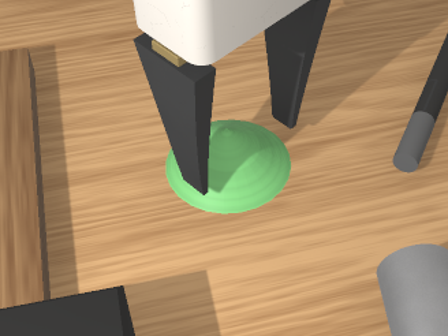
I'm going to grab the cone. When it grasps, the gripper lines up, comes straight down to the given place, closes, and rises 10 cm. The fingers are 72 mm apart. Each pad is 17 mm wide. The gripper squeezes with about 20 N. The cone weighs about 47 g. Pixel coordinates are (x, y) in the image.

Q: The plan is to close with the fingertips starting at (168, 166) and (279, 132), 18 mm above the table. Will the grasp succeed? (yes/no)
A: no
